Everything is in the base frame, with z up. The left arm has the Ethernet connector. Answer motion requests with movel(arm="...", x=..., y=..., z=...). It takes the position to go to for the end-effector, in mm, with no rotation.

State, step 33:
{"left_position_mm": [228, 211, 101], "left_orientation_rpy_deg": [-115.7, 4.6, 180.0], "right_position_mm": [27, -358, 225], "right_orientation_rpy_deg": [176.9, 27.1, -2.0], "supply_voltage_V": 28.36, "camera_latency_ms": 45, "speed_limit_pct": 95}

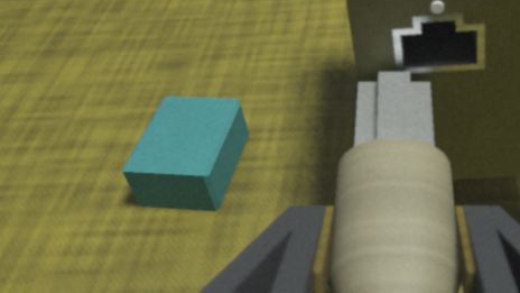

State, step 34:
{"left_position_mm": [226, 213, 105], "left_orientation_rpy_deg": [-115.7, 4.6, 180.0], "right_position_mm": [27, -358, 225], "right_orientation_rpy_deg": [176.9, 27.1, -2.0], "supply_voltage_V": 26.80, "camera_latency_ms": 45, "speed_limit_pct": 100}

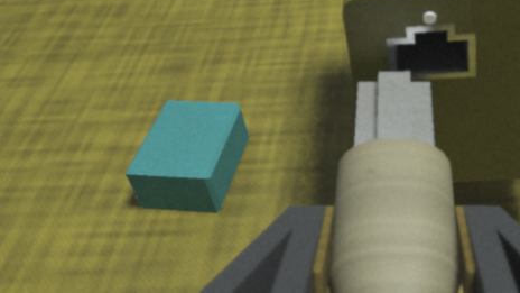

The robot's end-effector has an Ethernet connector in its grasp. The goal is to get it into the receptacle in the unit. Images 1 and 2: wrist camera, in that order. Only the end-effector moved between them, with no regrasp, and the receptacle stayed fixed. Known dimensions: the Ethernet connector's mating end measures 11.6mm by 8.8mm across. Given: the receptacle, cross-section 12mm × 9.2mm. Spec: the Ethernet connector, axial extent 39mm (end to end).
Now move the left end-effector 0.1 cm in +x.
movel(arm="left", x=227, y=213, z=105)
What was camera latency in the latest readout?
45 ms
